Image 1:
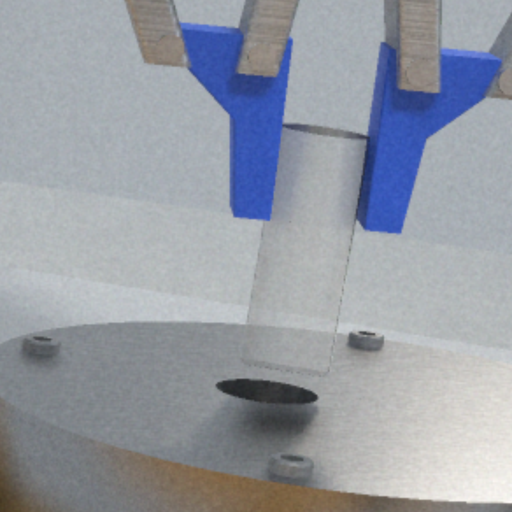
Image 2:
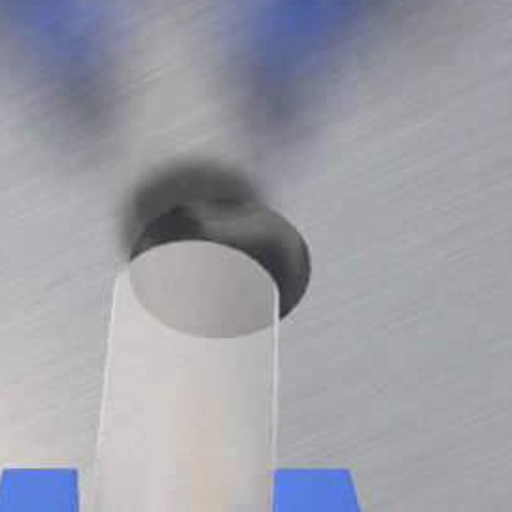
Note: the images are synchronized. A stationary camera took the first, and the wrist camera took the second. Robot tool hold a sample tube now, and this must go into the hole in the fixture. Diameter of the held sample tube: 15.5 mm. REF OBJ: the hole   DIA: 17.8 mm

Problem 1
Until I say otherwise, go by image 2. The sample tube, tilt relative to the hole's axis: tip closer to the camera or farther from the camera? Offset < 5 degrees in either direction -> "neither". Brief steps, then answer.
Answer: If it were straight, the sample tube would be seen about 41° from end-on
It's seen about 52° from end-on
Its rear end leans 52 - 41 = 11° farther from the camera, so its tip points closer to the camera
Answer: Closer

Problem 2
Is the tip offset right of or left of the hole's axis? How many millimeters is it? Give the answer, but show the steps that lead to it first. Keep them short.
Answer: Tip at [196, 288], hole at [219, 270]
Gap along the axis ≈ 4.3 mm
Pushed straight in, it lands at [196, 258]
Its miss has a component of 23.3 px left
Scale that way ≈ 10.31 px/mm
Offset = 23.3 / 10.31 = 2.3 mm
Answer: Left, 2.3 mm

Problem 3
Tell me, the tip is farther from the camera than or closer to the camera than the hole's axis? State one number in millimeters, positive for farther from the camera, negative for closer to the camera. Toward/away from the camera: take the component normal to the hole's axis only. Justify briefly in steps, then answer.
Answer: Image 2: tip at [196, 288], hole at [219, 270]
Image 1: tip at [284, 370], hole at [266, 391]
Let g be the gap along the axis, d the offset away from image 2's camera, and s the offset to the right in image 2
s ≈ -2.3 mm
In image 2 it looks 1.6 mm out along the axis: 0.65 g + 0.76 d + 0.01 s = 1.6
In image 1 it looks 3.9 mm out along the axis: 0.98 g + 0.21 d - 0.03 s = 3.9
Solving: g = 4.2 mm, d = -1.5 mm
Answer: -1.5
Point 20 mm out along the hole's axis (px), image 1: [281, 277]
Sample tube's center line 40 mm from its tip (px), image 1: [323, 139]
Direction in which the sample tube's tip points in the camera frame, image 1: [-0.16, 0.98, 0.07]
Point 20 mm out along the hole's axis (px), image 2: [225, 420]
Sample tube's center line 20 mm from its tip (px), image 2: [185, 474]
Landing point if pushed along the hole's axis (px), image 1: [280, 394]

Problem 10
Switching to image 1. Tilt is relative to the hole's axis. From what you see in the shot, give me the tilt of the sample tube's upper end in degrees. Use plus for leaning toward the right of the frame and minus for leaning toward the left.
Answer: 2°

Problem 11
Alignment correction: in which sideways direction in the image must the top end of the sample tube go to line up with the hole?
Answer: Left

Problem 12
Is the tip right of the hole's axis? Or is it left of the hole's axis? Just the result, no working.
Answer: Right

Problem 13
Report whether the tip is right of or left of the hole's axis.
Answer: Right
